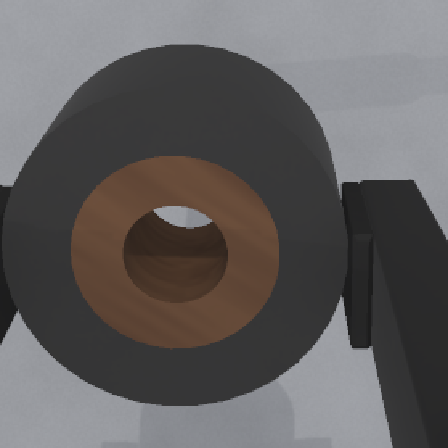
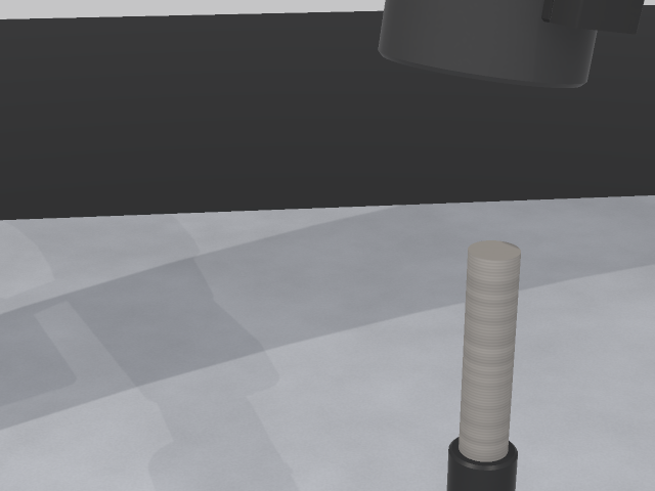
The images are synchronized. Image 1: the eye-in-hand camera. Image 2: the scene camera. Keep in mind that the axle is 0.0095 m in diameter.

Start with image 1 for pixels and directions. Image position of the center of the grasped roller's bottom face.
[188, 186]
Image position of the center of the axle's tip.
[174, 155]
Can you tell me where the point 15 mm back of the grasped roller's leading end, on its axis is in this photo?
[179, 233]
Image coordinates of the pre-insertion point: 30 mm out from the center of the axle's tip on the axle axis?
[146, 189]
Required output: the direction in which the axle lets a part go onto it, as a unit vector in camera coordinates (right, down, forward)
[0.02, -0.14, 0.99]
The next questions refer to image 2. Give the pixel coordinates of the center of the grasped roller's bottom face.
[480, 69]
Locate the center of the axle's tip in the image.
[494, 250]
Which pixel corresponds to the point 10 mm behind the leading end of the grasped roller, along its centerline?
[490, 10]
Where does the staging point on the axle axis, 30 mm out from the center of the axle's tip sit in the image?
[503, 87]
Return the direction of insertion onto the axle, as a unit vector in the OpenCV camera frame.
[0.00, 0.93, 0.38]
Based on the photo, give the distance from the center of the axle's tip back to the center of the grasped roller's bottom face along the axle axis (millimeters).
32.0
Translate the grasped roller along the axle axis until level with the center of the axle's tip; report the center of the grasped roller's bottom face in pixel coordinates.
[472, 240]
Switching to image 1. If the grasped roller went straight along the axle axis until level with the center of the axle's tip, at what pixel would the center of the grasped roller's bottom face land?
[210, 150]
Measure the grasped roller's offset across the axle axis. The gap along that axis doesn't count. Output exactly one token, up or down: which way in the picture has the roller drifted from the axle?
up
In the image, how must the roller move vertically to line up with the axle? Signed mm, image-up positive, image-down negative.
-0.8 mm
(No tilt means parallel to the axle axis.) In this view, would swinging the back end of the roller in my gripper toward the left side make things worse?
No
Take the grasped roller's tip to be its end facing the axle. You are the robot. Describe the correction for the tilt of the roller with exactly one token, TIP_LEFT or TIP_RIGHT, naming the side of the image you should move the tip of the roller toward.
TIP_RIGHT
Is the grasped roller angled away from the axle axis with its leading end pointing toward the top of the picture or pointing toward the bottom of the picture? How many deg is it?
10° up
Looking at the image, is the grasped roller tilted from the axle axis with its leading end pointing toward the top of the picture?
Yes
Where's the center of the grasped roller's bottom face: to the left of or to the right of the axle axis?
Right
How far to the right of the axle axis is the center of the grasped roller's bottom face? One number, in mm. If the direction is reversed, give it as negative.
5.6
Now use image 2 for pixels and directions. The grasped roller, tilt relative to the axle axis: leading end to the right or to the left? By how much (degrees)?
7° left
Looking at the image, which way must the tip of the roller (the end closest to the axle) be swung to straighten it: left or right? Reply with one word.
right
